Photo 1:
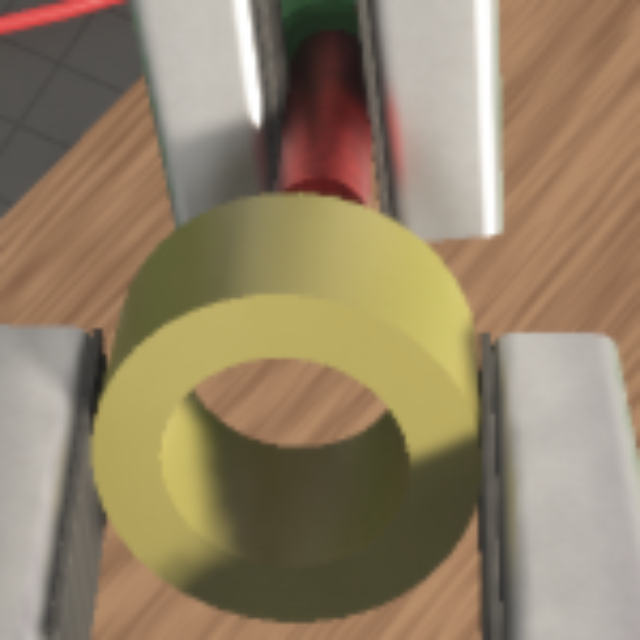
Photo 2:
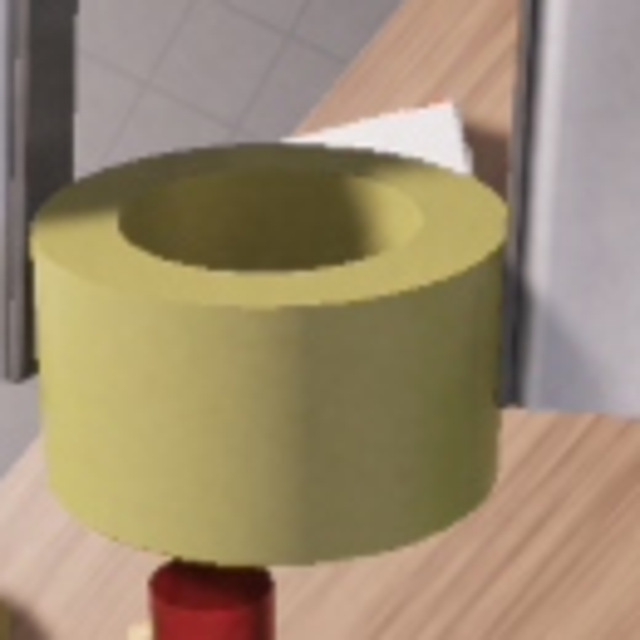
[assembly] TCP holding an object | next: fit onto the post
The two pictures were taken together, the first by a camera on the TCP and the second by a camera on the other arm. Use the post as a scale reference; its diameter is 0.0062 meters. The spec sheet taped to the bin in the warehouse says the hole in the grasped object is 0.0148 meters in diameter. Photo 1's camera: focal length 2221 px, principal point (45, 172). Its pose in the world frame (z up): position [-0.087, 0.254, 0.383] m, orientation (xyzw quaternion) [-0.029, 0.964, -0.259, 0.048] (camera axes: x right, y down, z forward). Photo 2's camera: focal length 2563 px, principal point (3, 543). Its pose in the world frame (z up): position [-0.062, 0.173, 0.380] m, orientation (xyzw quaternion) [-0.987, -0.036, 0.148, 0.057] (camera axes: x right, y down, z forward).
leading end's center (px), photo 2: (269, 465)
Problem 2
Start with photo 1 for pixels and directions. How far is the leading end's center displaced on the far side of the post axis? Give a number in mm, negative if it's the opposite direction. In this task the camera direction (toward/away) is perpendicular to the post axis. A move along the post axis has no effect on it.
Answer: 8
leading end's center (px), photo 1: (294, 350)
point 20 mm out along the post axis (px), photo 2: (205, 195)
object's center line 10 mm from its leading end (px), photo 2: (268, 283)
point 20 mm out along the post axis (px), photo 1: (307, 382)
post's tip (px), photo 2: (211, 581)
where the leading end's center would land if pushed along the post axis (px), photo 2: (269, 510)
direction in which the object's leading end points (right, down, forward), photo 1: [0.15, -0.44, 0.89]
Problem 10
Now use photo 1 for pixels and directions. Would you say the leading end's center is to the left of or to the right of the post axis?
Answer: left
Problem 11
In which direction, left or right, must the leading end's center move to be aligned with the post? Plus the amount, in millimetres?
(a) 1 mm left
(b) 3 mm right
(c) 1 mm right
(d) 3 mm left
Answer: c
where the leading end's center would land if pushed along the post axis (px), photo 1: (296, 330)
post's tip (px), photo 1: (320, 220)
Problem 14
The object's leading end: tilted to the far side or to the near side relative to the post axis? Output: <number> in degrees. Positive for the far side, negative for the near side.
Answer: 0
